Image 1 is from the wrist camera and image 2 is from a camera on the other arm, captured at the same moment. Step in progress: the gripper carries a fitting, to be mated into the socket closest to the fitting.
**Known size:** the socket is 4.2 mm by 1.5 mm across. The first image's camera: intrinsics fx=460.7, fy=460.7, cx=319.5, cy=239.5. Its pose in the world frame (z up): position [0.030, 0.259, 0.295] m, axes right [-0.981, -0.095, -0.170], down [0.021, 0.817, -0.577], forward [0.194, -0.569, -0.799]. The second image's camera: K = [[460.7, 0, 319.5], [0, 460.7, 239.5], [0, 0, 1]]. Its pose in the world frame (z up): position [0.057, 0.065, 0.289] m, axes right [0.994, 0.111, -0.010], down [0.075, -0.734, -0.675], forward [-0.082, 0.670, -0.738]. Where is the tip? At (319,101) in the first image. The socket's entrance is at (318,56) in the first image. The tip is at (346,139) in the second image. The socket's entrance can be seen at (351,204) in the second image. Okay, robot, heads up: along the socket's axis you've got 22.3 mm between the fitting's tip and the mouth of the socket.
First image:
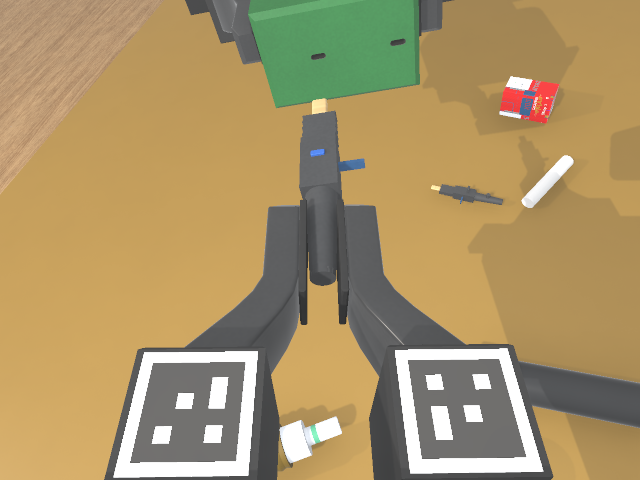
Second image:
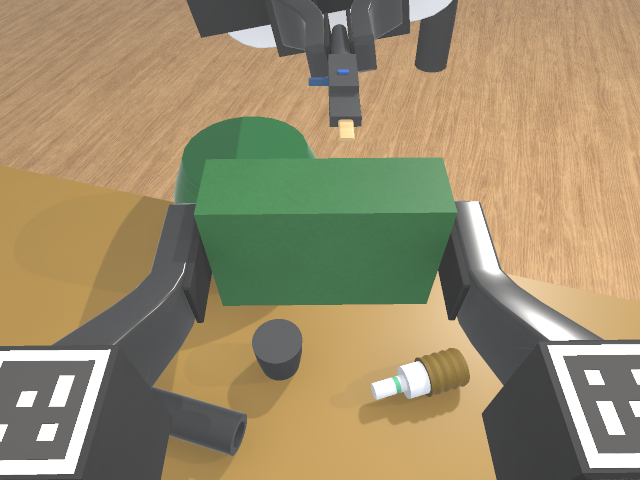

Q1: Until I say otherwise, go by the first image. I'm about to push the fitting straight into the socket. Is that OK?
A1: Yes. It's lined up and straight, so push it straight in.
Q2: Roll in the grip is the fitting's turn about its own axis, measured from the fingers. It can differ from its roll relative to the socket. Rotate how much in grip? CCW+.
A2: -10°
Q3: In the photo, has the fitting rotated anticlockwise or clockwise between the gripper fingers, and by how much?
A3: It has rotated 10° anticlockwise between the fingers.
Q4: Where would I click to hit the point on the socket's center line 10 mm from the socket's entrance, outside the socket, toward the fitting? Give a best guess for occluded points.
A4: (318,75)
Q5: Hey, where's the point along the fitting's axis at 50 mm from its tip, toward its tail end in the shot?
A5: (322,254)
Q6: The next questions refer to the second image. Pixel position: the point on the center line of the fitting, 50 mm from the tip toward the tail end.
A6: (339,39)
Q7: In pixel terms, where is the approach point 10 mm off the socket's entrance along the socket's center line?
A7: (349,173)
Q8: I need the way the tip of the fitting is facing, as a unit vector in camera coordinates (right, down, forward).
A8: [0.01, 0.78, -0.63]
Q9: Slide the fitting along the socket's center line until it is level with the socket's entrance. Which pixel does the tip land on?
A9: (351,204)
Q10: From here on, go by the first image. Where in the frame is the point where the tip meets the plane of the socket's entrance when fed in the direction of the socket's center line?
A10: (318,56)
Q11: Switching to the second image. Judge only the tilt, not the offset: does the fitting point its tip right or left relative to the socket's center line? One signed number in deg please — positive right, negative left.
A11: 0
